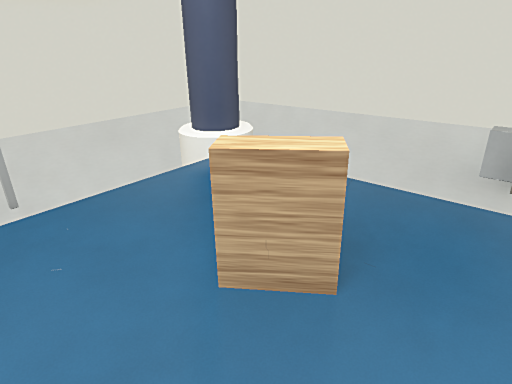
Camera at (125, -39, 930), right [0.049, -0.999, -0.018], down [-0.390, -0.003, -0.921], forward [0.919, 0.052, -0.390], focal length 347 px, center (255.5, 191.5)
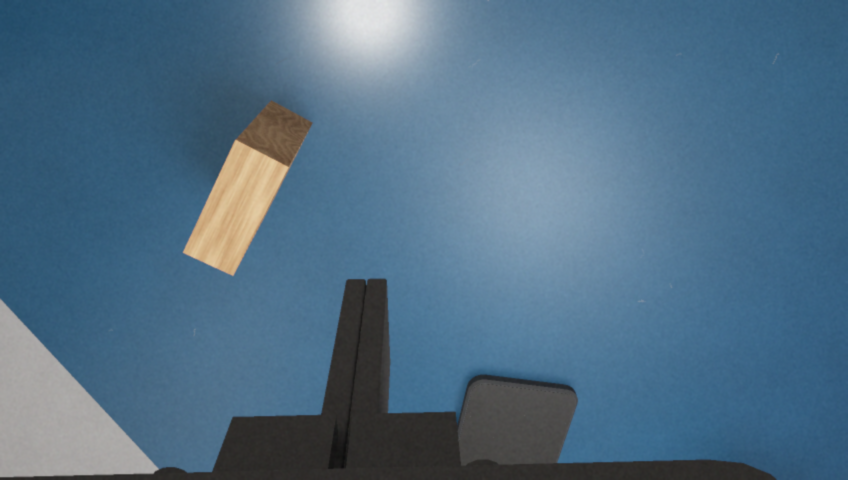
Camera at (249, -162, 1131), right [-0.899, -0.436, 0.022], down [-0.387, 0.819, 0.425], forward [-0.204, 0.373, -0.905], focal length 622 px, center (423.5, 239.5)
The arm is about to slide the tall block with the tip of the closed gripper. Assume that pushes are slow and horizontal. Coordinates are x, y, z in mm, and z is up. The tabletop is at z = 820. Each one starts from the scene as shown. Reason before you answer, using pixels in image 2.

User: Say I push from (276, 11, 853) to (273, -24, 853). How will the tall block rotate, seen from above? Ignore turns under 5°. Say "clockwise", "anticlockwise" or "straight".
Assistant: Center of mass: (253, 182)
Path: (213, 266) to (241, 209)
The line of the push goes through the center of mass.
That leaves almost no lever to turn it.
Answer: straight

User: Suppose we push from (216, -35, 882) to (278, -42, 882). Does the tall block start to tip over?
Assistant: Center of mass: (253, 182)
Path: (355, 264) to (226, 195)
The push is 62 mm up, and the edge of the base is 11 mm past the center of mass.
Tipping takes table friction over about 0.2, and most tables have more.
Answer: Yes

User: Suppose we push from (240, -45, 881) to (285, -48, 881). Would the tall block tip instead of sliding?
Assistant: Center of mass: (253, 182)
Path: (314, 224) to (216, 175)
The push is 61 mm up, and the edge of the base is 12 mm past the center of mass.
Tipping takes table friction over about 0.2, and most tables have more.
Answer: Yes.
